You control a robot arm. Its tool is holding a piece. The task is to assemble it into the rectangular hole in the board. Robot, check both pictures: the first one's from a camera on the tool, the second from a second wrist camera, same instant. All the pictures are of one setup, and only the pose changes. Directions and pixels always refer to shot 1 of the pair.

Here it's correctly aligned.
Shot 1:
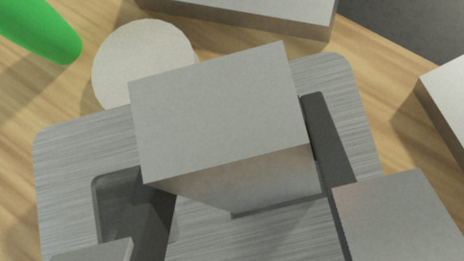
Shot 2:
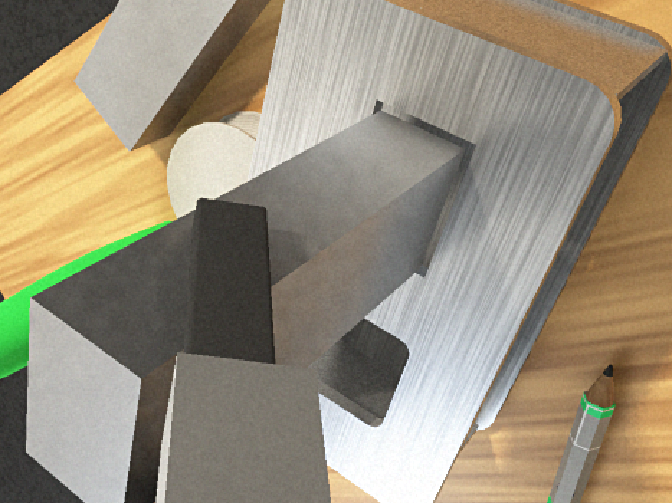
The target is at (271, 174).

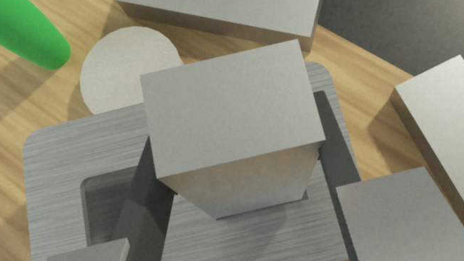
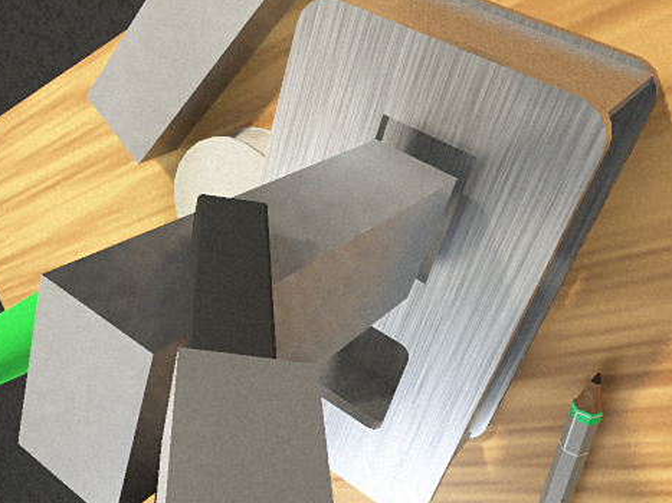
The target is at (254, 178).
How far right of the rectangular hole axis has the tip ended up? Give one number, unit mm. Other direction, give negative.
-0.4

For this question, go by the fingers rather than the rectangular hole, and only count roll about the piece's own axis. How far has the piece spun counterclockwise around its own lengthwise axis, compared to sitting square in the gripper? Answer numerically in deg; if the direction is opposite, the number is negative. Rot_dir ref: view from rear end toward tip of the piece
0

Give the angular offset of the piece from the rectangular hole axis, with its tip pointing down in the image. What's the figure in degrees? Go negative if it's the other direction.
+1

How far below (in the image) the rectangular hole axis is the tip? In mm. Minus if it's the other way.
+2.3
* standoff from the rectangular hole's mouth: 10.7 mm

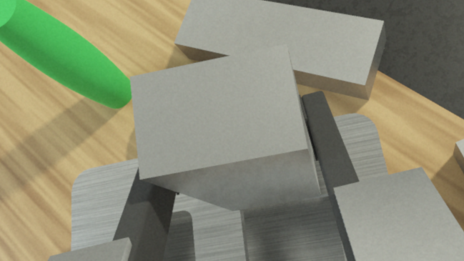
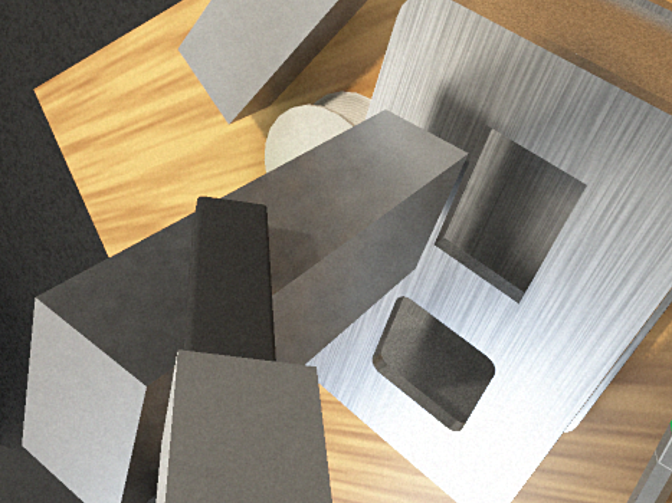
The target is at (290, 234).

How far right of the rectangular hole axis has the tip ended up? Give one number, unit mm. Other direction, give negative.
-4.3

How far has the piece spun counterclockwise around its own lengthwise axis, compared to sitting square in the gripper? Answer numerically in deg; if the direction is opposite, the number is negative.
-4

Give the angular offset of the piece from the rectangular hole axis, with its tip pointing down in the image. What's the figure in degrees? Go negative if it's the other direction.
-5

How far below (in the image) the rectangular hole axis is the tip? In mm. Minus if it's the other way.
-22.5
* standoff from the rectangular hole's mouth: 11.9 mm
